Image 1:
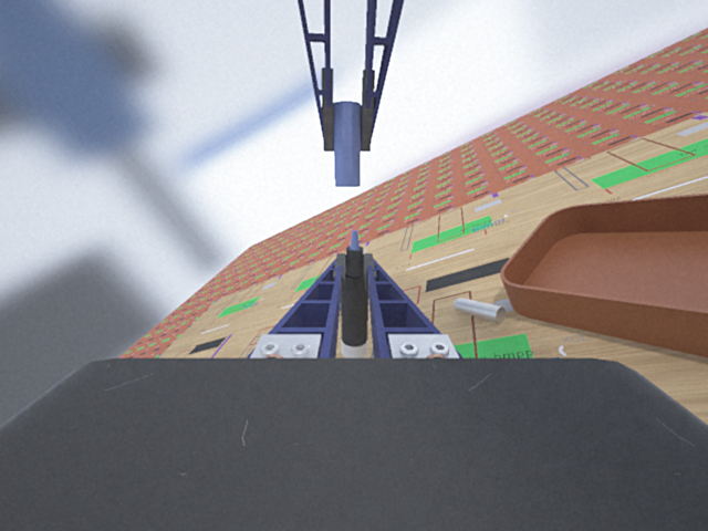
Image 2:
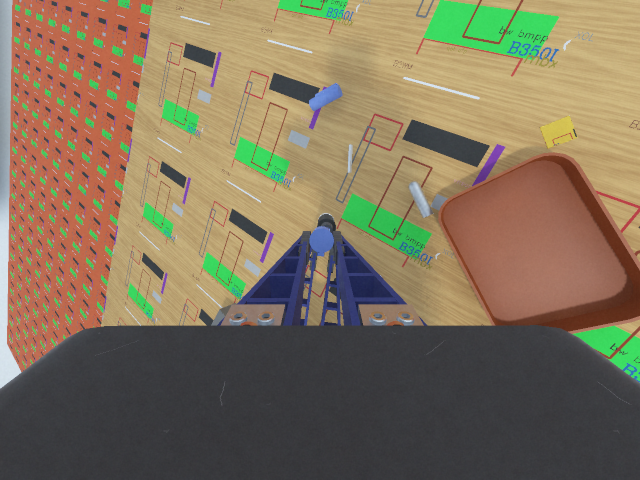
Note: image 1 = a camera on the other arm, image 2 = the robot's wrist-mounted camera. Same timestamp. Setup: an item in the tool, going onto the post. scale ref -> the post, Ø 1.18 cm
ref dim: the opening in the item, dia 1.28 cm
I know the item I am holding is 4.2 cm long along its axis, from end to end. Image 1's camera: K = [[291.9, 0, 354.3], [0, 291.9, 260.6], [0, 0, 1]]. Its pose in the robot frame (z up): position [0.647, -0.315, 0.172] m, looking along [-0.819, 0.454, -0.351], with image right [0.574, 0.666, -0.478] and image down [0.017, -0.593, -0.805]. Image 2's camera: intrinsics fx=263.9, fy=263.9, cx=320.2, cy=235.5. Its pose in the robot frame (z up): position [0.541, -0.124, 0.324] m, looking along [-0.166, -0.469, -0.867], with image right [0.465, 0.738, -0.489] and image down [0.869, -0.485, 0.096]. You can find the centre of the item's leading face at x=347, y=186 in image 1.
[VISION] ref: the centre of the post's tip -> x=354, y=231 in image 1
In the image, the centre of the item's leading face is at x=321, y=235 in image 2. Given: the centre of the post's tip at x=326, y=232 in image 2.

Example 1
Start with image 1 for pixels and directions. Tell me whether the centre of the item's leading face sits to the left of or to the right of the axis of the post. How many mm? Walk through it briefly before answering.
Leading end at x=347, y=186, post at x=354, y=231
Gap along the axis ≈ 25.9 mm
Pushed straight on, it lands at x=347, y=230
Its miss has a component of 7.1 px to the left
Scale that way ≈ 1.66 px/mm
Offset = 7.1 / 1.66 = 4.3 mm
Answer: Left, 4.3 mm

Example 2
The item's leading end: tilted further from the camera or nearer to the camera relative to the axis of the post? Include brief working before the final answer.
If it were straight, the item would be seen about 82° from end-on
It's seen about 87° from end-on
Its rear end leans 87 - 82 = 5° further from the camera, so its leading end points nearer to the camera
Answer: Nearer
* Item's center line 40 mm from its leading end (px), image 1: x=346, y=108
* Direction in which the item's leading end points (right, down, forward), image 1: [0.00, 0.96, 0.29]
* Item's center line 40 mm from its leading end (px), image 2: x=321, y=240
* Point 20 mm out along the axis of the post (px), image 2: x=327, y=236
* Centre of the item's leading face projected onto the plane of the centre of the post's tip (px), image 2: x=322, y=230
